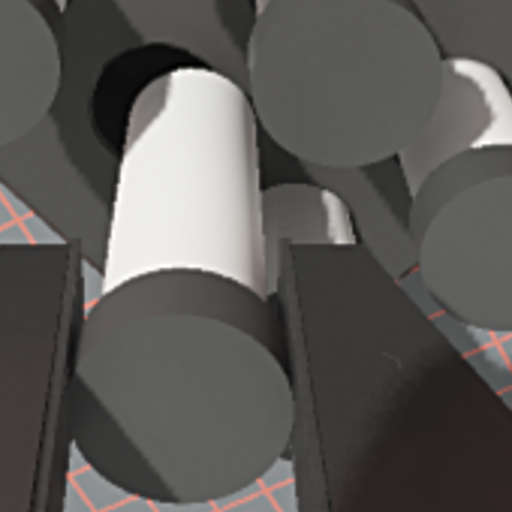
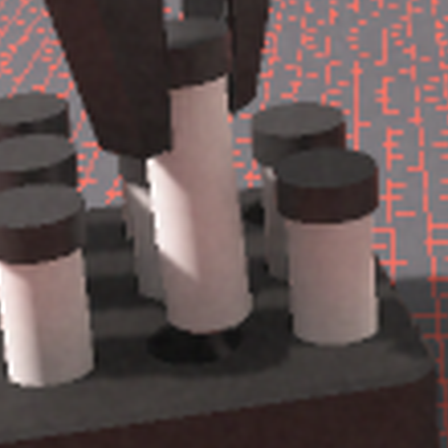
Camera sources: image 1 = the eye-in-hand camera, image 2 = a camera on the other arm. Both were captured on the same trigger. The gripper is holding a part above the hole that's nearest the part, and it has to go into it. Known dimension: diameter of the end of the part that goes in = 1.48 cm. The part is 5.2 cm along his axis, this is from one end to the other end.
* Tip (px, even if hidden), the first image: (192, 124)
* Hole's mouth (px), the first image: (158, 107)
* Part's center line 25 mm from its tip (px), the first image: (187, 232)
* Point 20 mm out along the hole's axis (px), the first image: (152, 191)
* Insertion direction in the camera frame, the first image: [0.01, -0.36, 0.93]
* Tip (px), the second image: (209, 316)
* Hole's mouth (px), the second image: (194, 340)
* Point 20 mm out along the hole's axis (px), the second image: (184, 235)
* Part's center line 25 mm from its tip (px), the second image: (193, 185)
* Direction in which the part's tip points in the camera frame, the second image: [0.11, 0.95, 0.31]
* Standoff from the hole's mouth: 2.9 mm
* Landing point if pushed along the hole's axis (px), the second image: (211, 331)
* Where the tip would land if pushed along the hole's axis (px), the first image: (192, 113)
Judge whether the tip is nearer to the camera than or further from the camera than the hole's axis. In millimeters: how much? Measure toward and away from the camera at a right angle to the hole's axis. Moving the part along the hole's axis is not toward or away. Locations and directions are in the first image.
Further, 0.6 mm
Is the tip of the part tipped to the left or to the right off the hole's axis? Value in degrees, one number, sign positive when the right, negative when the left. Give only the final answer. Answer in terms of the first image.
+1
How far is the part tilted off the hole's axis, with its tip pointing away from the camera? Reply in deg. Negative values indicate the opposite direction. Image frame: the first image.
+1
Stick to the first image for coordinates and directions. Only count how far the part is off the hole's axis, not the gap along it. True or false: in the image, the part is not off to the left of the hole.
True
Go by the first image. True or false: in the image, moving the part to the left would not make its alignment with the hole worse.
True
